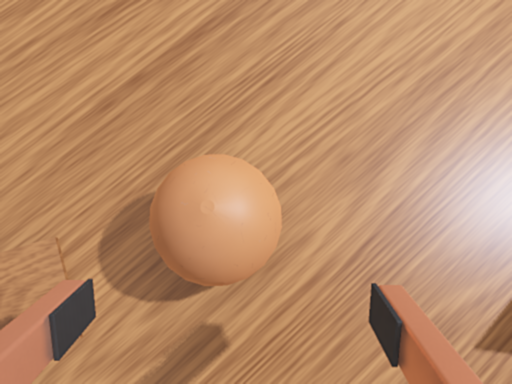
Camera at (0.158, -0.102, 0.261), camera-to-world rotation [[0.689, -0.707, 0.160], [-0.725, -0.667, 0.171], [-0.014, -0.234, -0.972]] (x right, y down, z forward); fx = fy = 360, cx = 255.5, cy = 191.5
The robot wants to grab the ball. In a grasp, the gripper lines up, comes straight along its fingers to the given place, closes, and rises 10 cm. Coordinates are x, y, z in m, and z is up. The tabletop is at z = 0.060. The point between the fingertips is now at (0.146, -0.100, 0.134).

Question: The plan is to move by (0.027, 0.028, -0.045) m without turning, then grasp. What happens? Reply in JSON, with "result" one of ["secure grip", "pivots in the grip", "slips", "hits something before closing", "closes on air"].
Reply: {"result": "secure grip"}

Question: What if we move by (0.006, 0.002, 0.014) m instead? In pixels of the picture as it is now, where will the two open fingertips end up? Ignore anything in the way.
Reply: (83, 280) and (388, 285)
